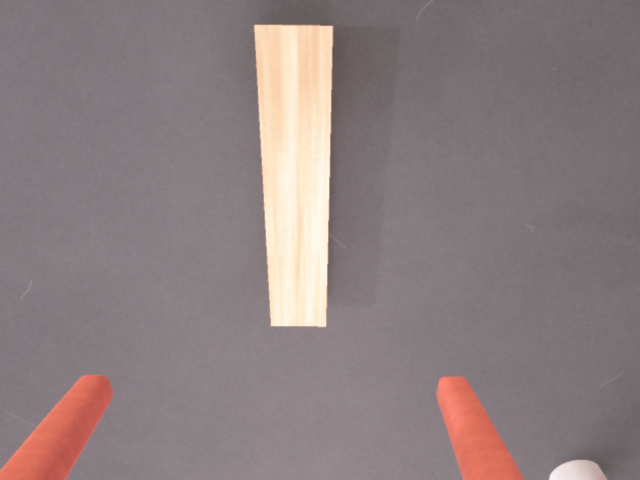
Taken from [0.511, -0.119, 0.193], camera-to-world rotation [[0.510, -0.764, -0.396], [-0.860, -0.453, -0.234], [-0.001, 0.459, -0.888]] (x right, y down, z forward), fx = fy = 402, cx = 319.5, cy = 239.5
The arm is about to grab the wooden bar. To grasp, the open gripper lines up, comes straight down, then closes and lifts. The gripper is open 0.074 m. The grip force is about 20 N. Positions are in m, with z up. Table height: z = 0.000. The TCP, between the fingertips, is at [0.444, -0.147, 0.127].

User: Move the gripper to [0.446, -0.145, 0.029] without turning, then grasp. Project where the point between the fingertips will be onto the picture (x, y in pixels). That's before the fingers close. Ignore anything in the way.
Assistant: [296, 207]

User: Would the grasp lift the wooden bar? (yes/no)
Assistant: no
